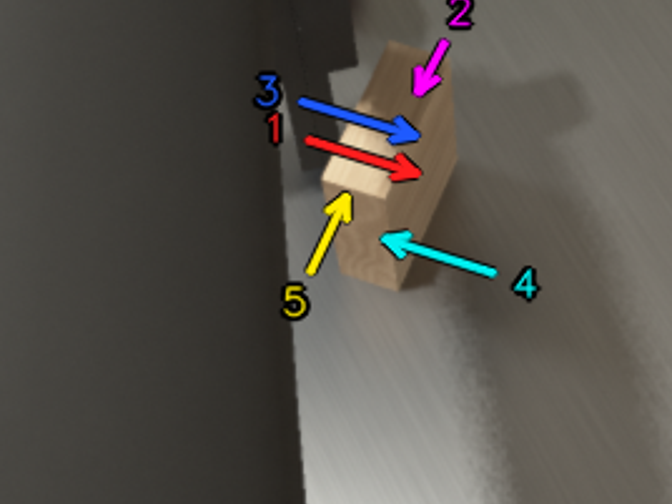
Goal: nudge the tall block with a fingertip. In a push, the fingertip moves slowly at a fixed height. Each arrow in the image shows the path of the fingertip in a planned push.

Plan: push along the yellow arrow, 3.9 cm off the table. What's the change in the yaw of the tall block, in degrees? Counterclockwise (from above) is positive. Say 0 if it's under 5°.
-6
